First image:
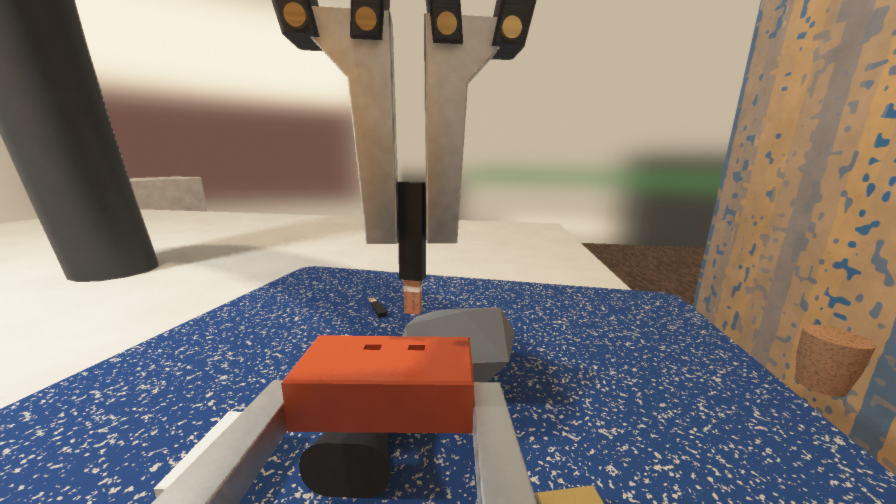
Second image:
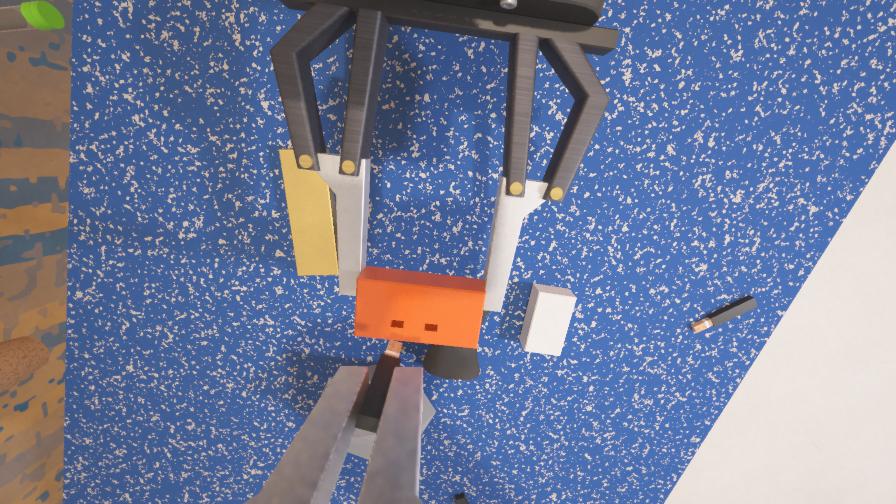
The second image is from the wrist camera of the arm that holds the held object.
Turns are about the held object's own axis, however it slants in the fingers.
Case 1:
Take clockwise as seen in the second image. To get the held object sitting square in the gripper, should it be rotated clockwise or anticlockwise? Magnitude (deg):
17 degrees anticlockwise
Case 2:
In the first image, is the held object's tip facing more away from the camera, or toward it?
Away
